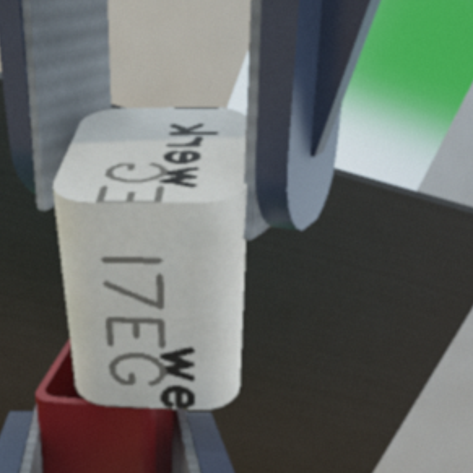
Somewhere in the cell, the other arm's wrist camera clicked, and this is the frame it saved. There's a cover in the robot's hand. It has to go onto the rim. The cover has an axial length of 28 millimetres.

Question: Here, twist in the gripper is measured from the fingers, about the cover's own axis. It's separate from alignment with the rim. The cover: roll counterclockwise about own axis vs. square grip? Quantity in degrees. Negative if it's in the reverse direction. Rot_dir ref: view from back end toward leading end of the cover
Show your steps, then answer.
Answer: Across its leading end, its midline runs from (87, 341) to (240, 347)
Square in the fingers, that would run from (97, 325) to (233, 365)
So it's rolled about 23° counterclockwise
So: 23
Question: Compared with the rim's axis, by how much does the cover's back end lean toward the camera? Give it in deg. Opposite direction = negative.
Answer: 11
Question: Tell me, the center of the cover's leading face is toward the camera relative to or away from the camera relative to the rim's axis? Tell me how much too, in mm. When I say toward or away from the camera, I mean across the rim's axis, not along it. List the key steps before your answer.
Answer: Leading end at (162, 344), rim at (109, 366)
Gap along the axis ≈ 3.2 mm
Pushed straight on, it lands at (162, 365)
Its miss has a component of 0.4 px toward the camera
Scale that way ≈ 3.3 px/mm
Offset = 0.4 / 3.3 = 0.1 mm
So: toward, 0.1 mm
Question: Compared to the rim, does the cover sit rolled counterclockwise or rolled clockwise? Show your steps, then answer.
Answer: Across its leading end, its midline runs from (87, 341) to (240, 347)
Matched to the rim, that would run from (88, 338) to (239, 350)
So it's rolled about 4° counterclockwise
So: counterclockwise
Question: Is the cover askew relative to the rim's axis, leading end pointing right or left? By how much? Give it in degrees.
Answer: right, 1°
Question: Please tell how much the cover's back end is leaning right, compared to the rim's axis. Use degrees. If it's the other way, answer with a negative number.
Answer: -1
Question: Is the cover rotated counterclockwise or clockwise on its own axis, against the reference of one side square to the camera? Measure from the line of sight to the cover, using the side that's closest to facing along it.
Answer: clockwise
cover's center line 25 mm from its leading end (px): (157, 176)
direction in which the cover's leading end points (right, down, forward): [0.07, 0.81, 0.59]
